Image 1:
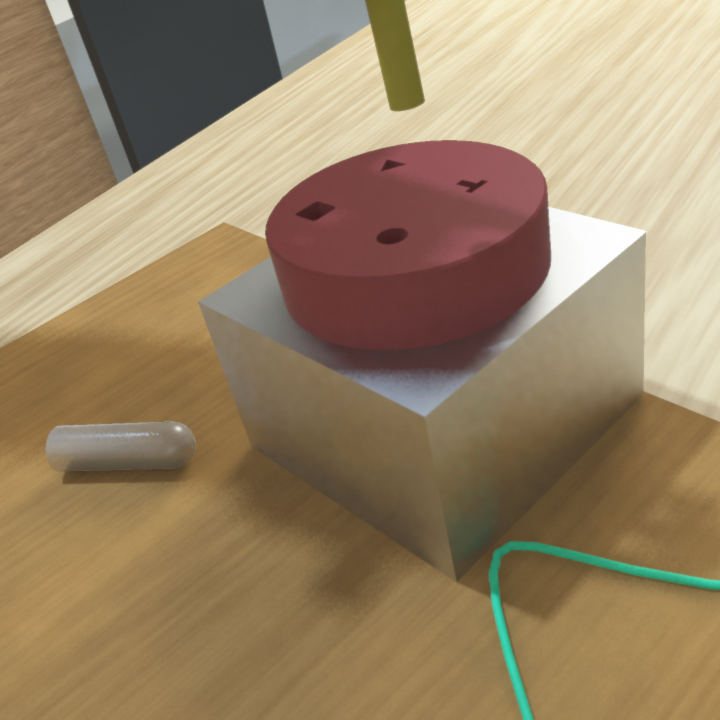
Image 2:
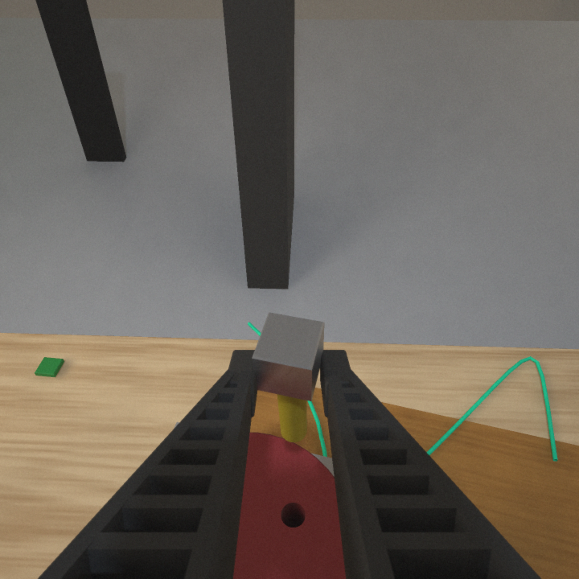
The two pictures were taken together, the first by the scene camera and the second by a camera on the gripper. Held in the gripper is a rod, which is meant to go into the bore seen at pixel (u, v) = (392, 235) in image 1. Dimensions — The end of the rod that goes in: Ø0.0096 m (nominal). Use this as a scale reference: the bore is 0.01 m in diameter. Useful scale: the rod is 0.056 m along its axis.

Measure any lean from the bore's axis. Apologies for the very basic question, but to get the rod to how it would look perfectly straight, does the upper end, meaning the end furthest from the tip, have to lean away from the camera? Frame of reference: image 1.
No
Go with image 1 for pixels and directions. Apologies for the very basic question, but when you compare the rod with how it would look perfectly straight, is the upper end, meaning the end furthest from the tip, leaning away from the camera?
Yes
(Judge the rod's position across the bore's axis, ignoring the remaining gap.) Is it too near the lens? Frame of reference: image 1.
Yes
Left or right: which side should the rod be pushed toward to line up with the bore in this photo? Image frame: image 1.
left
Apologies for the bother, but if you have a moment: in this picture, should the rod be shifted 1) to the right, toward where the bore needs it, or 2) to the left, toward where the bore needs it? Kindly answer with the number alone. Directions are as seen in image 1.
2
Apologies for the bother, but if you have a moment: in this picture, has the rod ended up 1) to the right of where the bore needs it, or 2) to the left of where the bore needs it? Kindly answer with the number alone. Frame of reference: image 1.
1
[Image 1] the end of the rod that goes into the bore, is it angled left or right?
right
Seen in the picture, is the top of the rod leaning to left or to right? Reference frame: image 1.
left
